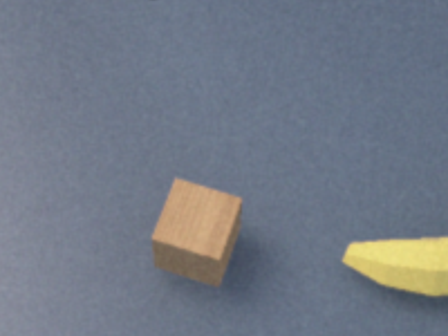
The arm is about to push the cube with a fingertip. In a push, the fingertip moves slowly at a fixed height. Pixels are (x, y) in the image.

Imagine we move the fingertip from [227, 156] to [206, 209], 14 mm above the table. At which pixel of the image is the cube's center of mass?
[197, 233]

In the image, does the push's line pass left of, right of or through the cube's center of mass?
Through it

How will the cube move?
It slides along with almost no turn.
